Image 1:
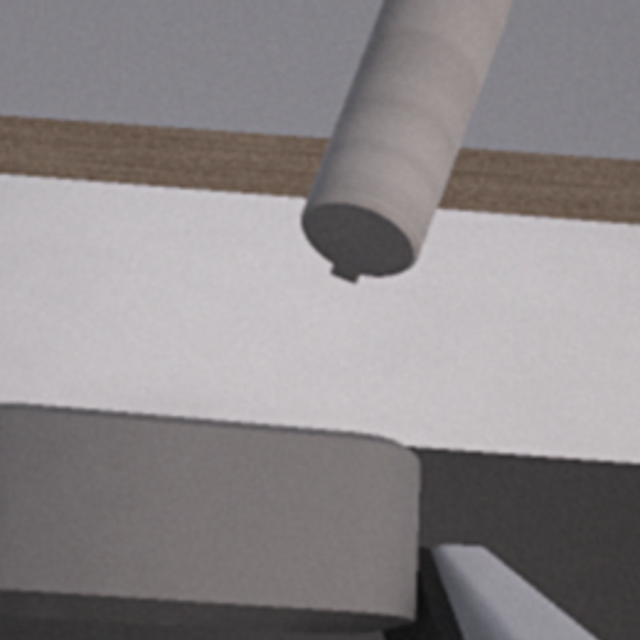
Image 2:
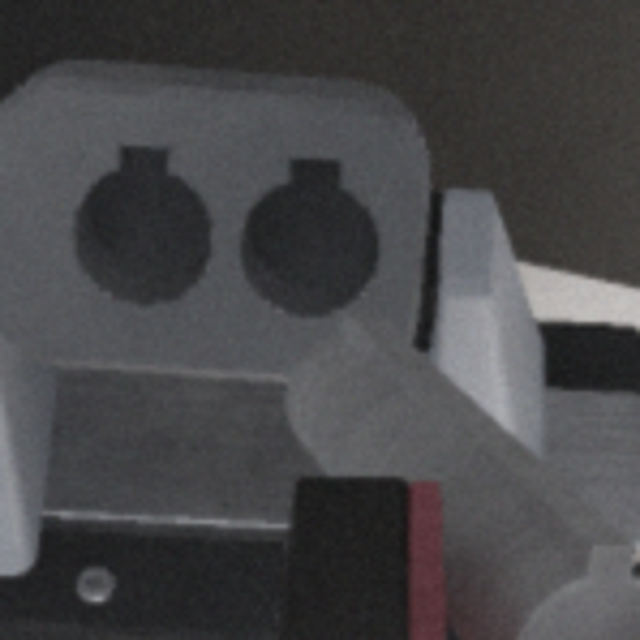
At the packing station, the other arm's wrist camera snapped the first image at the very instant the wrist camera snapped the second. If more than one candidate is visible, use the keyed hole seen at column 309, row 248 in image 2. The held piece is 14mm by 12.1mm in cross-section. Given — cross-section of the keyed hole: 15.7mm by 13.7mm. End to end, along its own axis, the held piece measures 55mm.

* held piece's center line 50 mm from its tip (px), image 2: (568, 630)
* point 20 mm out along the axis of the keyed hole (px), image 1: (296, 283)

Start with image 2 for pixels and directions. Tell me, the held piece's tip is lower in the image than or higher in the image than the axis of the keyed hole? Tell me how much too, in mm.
lower, 9.2 mm
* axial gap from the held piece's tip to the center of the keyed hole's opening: 20.0 mm
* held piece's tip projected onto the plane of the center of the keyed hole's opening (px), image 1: (349, 446)
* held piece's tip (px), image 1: (357, 242)
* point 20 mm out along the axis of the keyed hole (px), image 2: (306, 295)
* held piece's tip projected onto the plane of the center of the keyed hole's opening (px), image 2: (346, 338)
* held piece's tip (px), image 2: (347, 394)
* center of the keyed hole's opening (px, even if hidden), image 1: (287, 467)
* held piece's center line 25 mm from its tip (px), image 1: (442, 17)

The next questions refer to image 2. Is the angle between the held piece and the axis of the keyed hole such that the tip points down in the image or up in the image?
up

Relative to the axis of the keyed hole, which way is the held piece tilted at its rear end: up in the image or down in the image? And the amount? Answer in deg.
down, 3°
